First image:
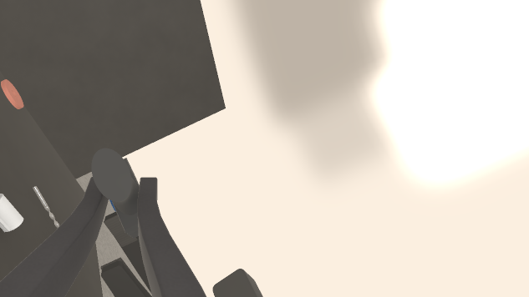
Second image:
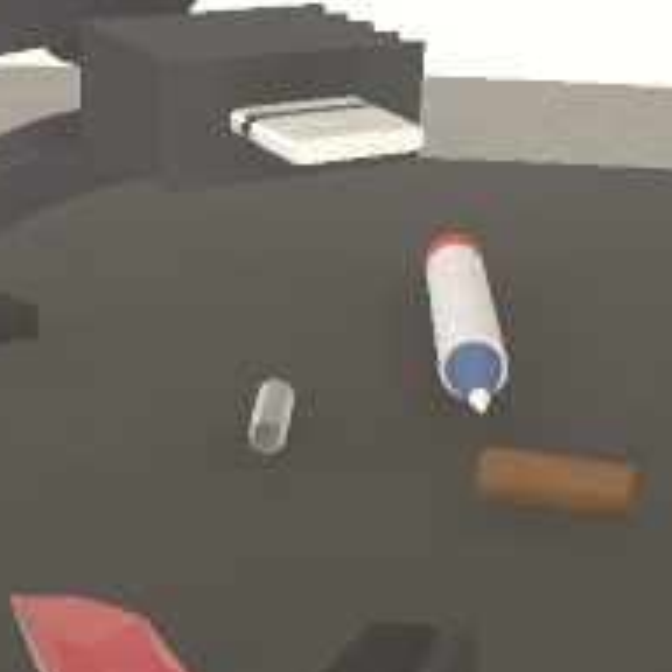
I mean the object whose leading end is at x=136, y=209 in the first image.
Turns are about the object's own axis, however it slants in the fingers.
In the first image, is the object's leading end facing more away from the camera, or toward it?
away

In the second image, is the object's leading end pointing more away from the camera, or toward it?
toward

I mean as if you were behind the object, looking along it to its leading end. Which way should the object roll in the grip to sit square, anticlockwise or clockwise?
clockwise
